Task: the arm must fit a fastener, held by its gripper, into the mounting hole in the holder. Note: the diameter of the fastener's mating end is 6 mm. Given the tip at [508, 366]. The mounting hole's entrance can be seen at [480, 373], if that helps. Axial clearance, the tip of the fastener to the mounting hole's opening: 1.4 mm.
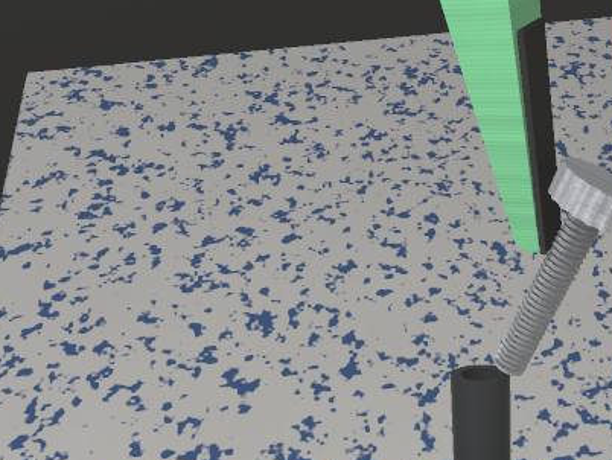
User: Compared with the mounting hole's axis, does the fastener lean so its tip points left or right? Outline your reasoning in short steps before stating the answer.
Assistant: Tip at [508, 366]
30 mm back along its center line: [588, 213]
If it were straight, that would be at [507, 186]
The difference has a component of 78.4 px right
At about 6.35 px/mm, that's 78.4 / 6.35 = 12.3 mm
Its tail end leans asin(12.3 / 30) = 24° that way, so its tip points left
So: left

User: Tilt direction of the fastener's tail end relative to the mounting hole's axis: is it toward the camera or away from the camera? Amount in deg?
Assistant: 13° toward

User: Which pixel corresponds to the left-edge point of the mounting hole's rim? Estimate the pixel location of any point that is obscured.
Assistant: [459, 373]

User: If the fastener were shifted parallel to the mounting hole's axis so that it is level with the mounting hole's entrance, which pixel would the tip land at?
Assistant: [508, 374]

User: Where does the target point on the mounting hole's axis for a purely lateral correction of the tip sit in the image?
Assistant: [480, 366]
